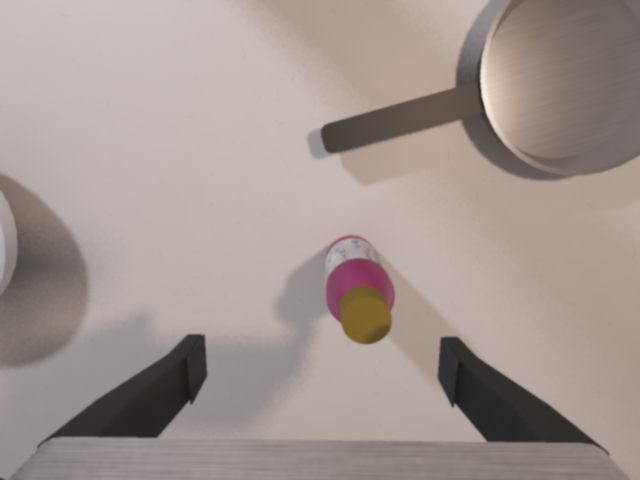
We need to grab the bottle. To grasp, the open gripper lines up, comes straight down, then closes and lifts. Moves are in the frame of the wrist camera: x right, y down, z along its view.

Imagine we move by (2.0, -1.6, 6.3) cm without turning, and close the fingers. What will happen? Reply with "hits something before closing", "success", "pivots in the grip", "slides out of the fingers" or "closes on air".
success
